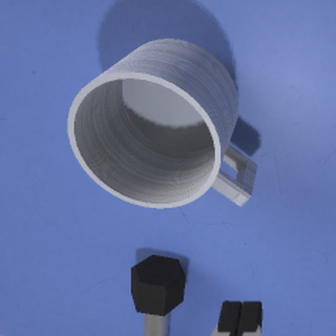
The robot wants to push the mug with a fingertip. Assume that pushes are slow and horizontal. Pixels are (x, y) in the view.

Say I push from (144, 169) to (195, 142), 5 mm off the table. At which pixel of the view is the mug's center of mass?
(175, 122)

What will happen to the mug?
It slides, and turns counterclockwise by about 35° (seen from above).
